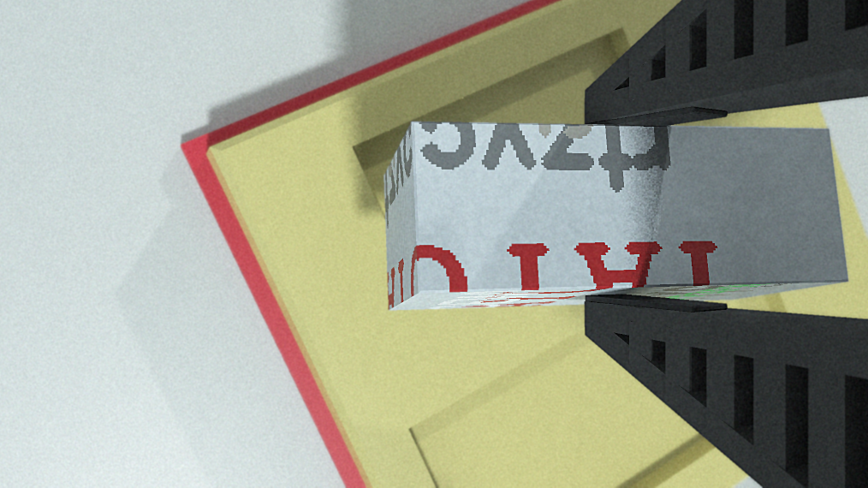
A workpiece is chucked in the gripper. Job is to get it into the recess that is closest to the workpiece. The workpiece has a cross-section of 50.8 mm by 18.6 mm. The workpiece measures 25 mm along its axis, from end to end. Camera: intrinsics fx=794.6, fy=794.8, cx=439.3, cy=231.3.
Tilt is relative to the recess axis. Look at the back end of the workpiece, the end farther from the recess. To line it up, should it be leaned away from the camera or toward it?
Away
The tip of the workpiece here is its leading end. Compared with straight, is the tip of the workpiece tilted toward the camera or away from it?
The tip is tilted 6° away from the camera.
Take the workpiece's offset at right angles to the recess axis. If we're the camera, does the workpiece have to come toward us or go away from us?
away from us
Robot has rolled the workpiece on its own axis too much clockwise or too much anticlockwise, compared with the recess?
clockwise
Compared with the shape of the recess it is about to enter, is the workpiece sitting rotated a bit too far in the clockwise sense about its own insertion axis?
Yes
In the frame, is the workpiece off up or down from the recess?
down
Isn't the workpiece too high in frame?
No
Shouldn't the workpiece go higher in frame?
Yes
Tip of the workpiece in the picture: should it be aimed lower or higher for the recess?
higher
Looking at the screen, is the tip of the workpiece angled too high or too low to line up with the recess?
Too low
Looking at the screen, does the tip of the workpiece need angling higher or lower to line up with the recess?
Higher
